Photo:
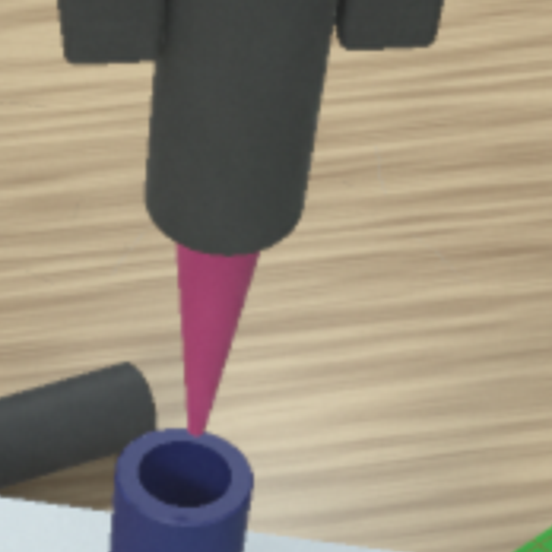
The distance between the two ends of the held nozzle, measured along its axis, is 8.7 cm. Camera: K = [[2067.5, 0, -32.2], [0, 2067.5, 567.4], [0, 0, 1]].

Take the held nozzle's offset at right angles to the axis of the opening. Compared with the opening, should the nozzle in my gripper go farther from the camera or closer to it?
It should go closer to the camera.
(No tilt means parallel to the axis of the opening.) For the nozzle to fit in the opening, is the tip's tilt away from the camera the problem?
Yes
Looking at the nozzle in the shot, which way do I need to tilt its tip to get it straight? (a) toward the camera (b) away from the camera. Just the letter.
a
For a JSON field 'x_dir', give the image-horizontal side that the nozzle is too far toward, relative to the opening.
right
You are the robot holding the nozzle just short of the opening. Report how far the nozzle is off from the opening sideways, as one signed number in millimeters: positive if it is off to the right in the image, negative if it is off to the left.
+0.9 mm
